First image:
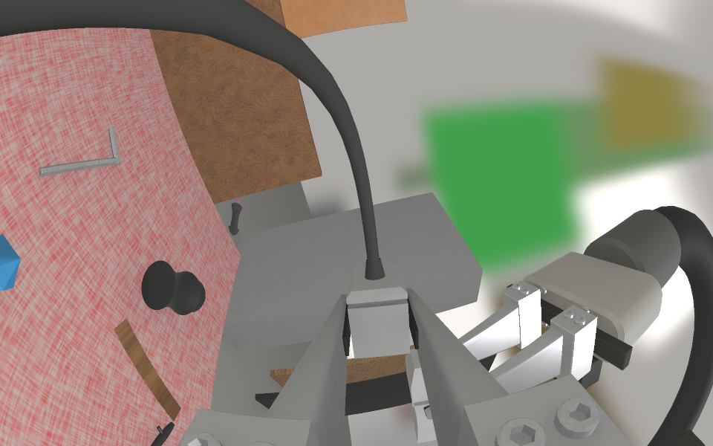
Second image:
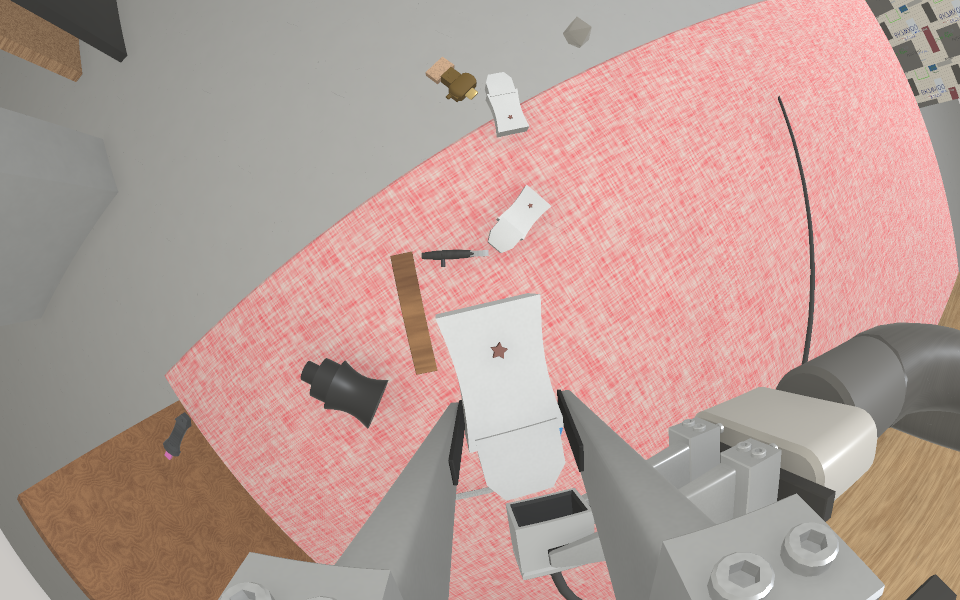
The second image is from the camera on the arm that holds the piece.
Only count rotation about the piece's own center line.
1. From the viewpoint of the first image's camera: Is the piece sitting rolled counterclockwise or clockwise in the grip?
clockwise
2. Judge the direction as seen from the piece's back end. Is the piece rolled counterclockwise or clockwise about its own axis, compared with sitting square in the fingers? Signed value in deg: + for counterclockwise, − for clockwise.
10
